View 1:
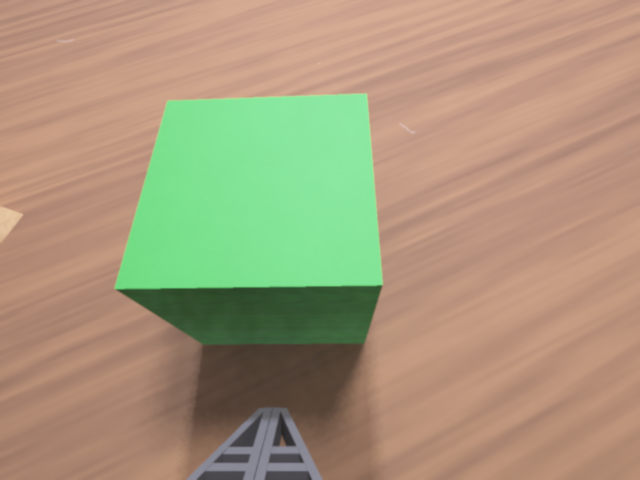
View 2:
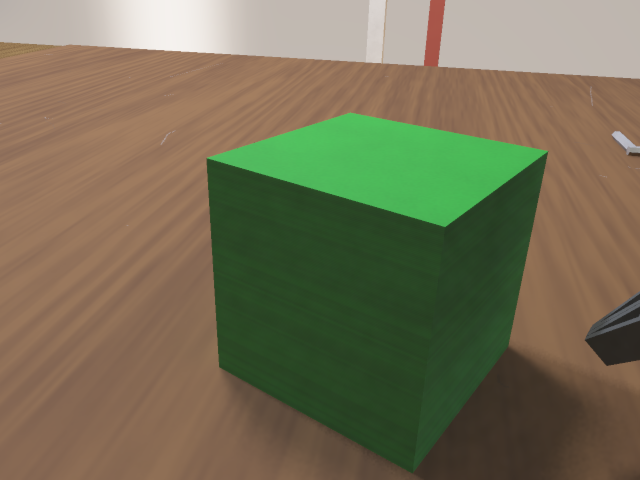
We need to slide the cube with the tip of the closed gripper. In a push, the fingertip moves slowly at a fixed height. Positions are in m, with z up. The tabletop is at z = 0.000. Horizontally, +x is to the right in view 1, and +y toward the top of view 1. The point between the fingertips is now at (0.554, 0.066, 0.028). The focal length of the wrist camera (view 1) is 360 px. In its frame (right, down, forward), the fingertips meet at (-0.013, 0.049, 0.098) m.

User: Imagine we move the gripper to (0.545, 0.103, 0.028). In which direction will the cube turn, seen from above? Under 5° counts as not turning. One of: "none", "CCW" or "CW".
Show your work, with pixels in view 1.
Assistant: The push goes from (273, 419) to (250, 288).
In view 1, it goes mostly up.
The center of mass is at (275, 233).
The push's line passes left of the center of mass.
Pushing up, left of the center of mass, turns it clockwise.
Answer: CW

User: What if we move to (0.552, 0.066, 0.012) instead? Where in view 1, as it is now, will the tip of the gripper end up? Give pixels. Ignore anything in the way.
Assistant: (275, 420)

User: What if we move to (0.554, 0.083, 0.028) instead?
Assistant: (277, 352)

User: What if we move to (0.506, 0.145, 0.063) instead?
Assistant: (108, 116)

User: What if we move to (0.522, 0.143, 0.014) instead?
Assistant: (210, 208)
